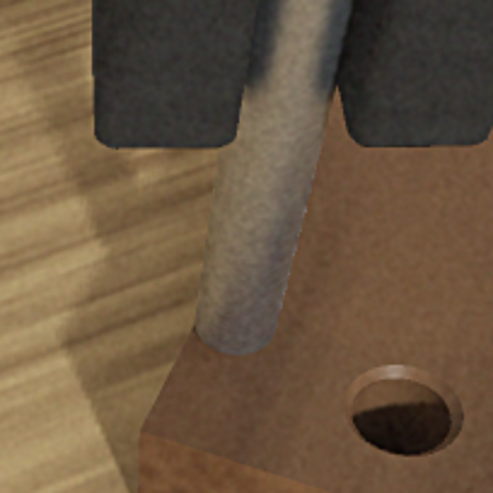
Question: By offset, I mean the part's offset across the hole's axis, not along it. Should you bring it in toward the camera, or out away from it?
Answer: In toward the camera
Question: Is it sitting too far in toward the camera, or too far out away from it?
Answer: Too far out away from it
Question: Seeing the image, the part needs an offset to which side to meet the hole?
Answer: The right
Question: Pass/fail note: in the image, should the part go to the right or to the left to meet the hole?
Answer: To the right
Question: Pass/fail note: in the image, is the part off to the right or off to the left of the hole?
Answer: Off to the left
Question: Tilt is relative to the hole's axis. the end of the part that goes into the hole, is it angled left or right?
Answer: left
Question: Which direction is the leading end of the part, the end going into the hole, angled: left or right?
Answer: left
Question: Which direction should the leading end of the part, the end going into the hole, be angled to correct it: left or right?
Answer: right
